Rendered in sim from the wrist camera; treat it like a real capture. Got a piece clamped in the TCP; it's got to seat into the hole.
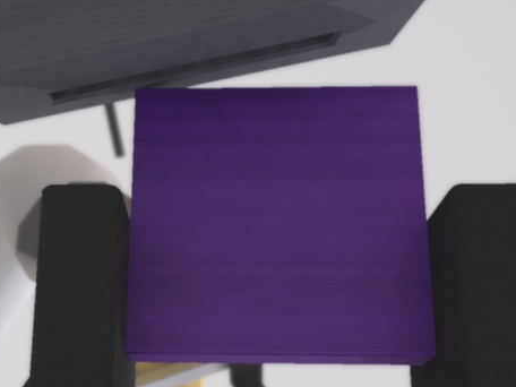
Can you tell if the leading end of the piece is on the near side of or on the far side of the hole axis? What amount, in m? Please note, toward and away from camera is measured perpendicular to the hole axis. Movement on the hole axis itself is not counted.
0.007 m to the far side

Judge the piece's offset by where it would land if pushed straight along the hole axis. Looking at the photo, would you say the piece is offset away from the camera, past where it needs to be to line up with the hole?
Yes
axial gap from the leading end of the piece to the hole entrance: 0.004 m
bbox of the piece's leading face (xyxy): [135, 84, 417, 109]

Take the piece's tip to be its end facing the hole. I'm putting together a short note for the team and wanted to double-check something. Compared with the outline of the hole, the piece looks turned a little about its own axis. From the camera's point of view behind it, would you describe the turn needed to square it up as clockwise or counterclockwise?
Counterclockwise
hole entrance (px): [188, 70]

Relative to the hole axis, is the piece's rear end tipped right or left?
left
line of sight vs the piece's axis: 61.2°
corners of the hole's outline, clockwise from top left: [42, 95], [337, 32], [330, 45], [53, 104]
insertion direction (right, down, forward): [-0.19, -0.98, -0.04]
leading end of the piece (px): [272, 97]
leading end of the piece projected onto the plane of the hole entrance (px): [267, 64]
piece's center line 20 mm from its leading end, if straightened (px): [299, 244]

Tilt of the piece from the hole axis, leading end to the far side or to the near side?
far side

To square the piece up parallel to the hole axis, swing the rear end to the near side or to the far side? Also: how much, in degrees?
19.5° to the far side
